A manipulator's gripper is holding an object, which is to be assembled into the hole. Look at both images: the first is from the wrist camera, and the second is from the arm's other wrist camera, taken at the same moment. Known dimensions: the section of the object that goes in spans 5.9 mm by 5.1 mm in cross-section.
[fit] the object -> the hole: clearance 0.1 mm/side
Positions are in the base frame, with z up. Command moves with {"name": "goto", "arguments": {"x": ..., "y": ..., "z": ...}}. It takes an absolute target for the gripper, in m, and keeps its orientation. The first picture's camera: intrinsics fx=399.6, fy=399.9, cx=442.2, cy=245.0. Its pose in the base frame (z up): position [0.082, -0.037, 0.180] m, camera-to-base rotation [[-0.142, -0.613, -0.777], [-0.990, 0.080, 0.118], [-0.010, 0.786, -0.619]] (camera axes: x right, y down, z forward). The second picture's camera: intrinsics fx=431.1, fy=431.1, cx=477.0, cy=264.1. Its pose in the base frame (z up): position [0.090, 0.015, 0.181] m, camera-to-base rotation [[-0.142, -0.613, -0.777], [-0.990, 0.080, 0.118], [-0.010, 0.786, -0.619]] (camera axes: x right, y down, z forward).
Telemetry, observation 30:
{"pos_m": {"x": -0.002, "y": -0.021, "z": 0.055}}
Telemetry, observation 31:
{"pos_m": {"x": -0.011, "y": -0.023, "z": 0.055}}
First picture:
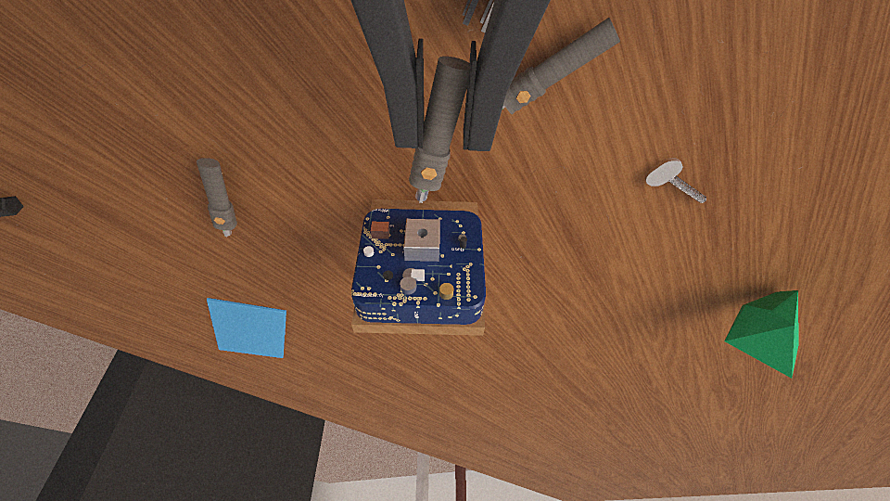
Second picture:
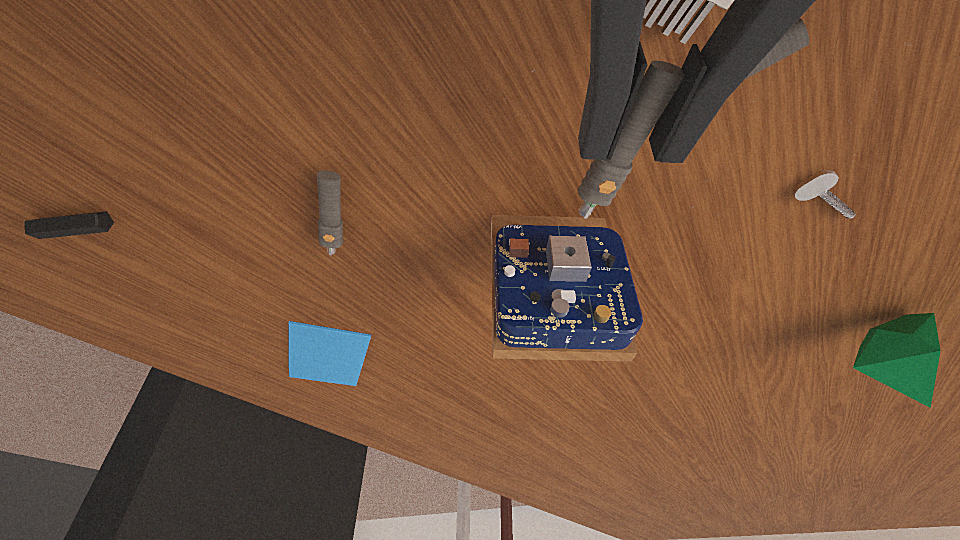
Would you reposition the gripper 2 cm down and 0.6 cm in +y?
{"name": "goto", "arguments": {"x": -0.011, "y": -0.017, "z": 0.035}}
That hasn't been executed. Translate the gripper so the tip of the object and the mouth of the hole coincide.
{"name": "goto", "arguments": {"x": -0.039, "y": -0.018, "z": 0.052}}
